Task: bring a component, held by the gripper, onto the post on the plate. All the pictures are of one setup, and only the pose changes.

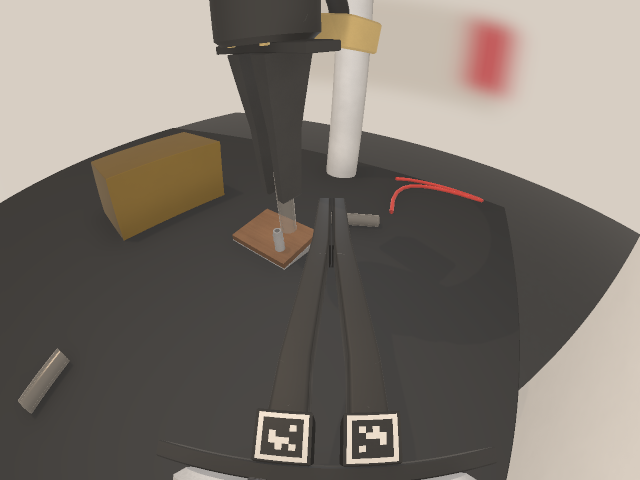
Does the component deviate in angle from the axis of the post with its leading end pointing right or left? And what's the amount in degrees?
Left, 1°
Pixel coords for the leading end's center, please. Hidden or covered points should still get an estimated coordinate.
(288, 228)
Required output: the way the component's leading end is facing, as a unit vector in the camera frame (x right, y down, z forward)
[0.02, 0.73, 0.68]

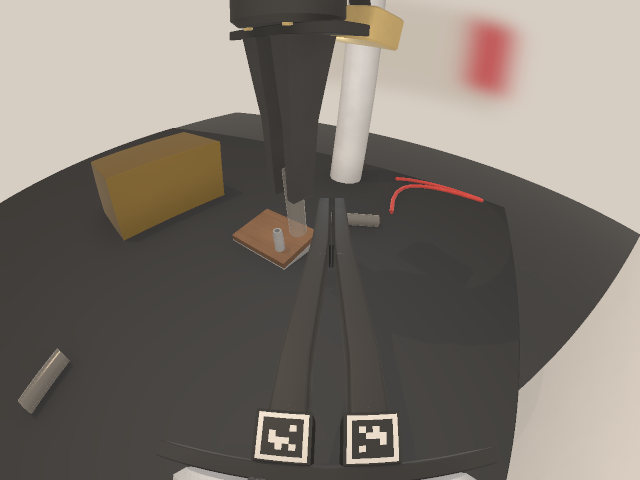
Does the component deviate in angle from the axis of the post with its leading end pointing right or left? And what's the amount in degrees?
0°
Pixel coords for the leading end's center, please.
(298, 231)
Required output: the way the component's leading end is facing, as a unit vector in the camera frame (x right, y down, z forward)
[0.03, 0.73, 0.68]

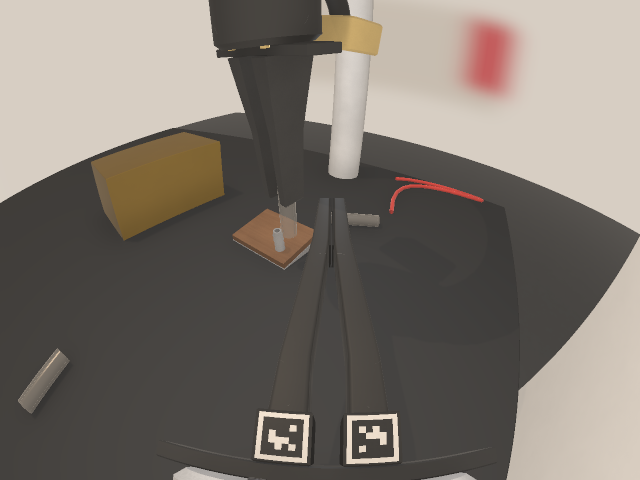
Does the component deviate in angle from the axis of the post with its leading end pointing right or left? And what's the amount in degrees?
Left, 3°
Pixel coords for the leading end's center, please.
(289, 233)
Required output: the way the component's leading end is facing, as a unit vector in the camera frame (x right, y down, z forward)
[-0.01, 0.77, 0.64]

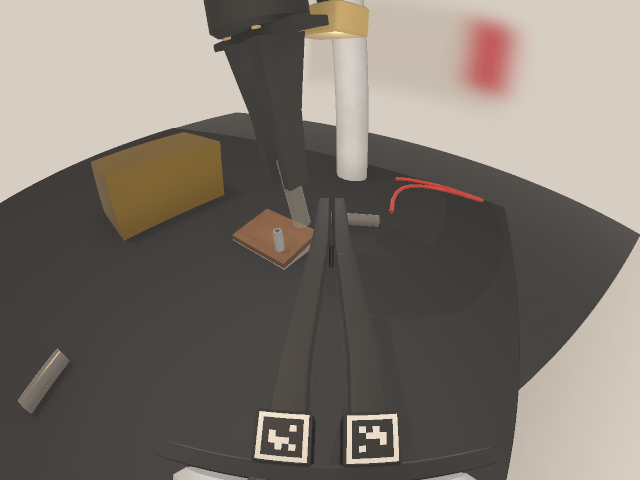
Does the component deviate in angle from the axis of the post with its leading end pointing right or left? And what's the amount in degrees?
Right, 8°
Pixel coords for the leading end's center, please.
(302, 223)
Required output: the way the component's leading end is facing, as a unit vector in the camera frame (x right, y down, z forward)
[0.20, 0.82, 0.53]

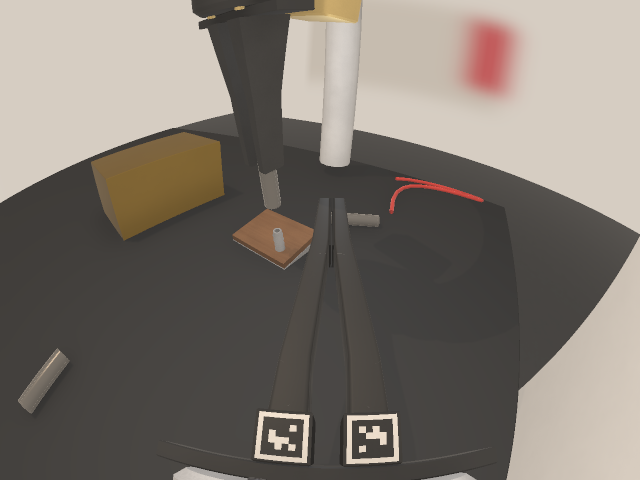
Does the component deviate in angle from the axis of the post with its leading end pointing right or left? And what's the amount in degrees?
0°
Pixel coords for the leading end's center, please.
(272, 204)
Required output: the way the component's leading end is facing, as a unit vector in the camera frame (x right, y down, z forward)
[0.03, 0.74, 0.68]
